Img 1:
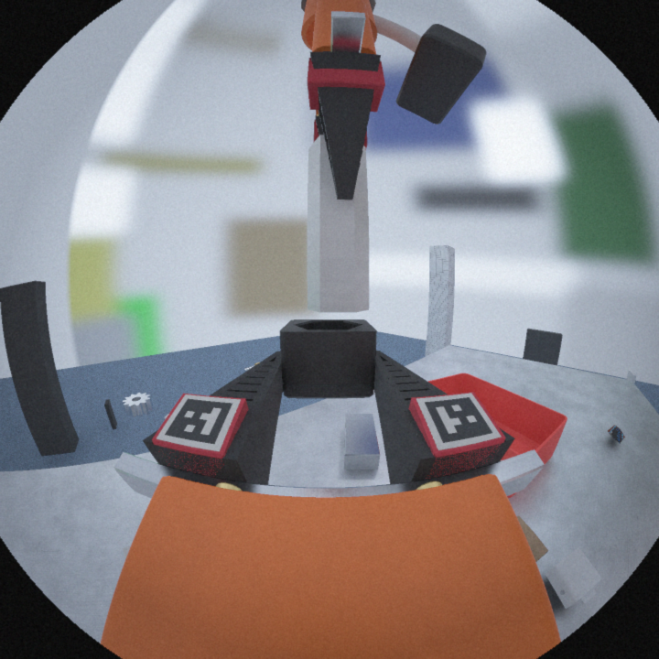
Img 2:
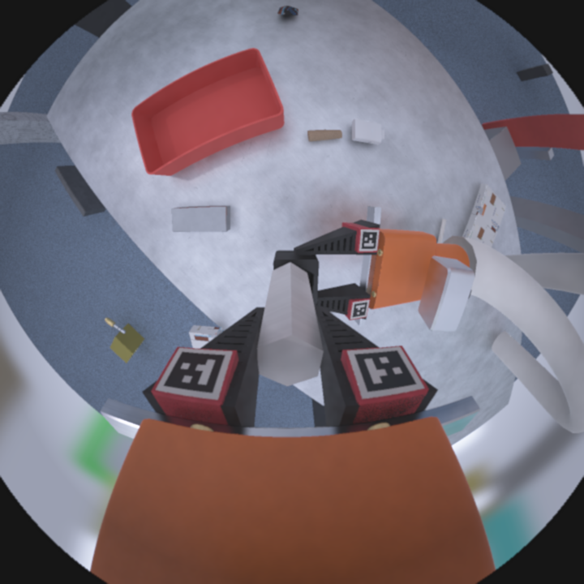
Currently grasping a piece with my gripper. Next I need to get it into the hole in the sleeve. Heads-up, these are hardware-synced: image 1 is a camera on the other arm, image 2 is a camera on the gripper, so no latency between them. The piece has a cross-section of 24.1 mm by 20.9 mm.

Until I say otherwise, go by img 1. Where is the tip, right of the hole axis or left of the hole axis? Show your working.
Tip at [338, 309], hole at [328, 324]
Gap along the axis ≈ 5.1 mm
Pushed straight in, it lands at [338, 322]
Its miss has a component of 10.0 px right
Scale that way ≈ 2.6 px/mm
Offset = 10.0 / 2.6 = 3.8 mm
So: right
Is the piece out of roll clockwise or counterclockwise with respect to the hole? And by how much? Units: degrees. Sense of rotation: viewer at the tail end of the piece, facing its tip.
clockwise, 4°
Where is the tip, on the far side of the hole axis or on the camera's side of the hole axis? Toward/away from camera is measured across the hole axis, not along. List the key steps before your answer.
Img 1: tip at [338, 309], hole at [328, 324]
Img 2: tip at [289, 281], hole at [296, 283]
Let g be the gap along the axis, d the offset away from img 1's camera, and s the offset to the right in img 1
s ≈ 3.9 mm
In img 1 it looks 5.8 mm out along the axis: 0.99 g + 0.16 d = 5.8
In img 2 it looks -4.1 mm across the axis (right is positive): -1.0 d + 0.1 s = -4.1
Solving: g = 5.1 mm, d = 4.5 mm
So: far side
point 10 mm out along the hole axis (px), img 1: [328, 297]
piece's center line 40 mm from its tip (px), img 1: [337, 209]
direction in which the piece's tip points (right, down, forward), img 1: [0.00, 0.98, 0.18]
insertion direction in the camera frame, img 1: [0.00, 0.98, 0.18]
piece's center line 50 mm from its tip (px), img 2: [289, 329]
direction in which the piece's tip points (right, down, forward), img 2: [-0.01, -0.43, 0.90]
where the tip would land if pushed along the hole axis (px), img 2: [289, 277]
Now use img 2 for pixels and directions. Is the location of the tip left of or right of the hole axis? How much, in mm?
left, 4.3 mm
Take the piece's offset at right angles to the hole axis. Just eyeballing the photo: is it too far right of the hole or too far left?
It's too far left.
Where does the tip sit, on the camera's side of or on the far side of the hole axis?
camera's side
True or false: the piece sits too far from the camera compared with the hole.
False
